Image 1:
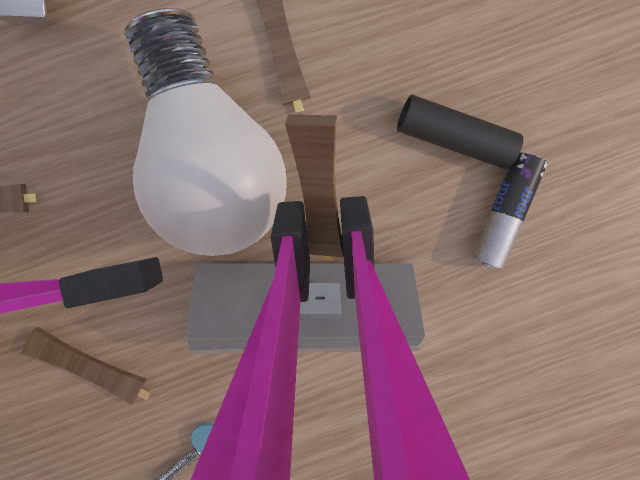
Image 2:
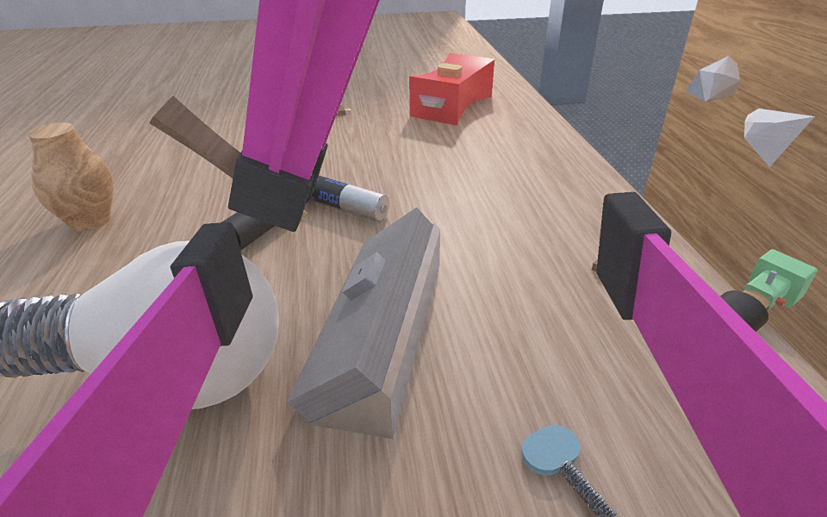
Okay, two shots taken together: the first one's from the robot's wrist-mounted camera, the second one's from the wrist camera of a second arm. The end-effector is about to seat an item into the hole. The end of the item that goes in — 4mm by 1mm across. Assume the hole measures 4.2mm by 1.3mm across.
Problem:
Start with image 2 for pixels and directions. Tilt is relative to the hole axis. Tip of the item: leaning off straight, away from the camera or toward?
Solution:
Away

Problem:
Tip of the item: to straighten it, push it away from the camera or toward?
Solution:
Toward

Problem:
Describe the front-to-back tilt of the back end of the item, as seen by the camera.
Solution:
Leaning toward the camera

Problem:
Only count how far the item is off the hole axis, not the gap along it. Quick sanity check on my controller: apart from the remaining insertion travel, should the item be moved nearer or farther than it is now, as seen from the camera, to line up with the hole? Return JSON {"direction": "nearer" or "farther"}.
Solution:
{"direction": "nearer"}

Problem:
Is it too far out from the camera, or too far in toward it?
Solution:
Too far out from the camera, 0.9 mm.

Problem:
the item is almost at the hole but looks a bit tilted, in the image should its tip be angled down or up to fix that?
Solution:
its tip should be angled down.
